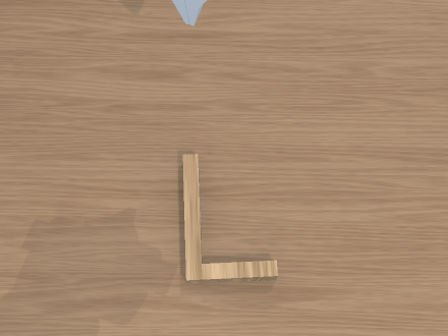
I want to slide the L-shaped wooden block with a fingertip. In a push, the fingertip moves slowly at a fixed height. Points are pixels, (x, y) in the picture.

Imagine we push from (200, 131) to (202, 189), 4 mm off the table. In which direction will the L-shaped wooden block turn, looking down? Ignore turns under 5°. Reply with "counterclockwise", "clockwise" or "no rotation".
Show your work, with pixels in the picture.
In the picture, it goes mostly down.
The center of mass is at (208, 236).
The push's line passes through the center of mass.
Pushing down, through the center of mass, slides it with almost no turn.
Answer: no rotation
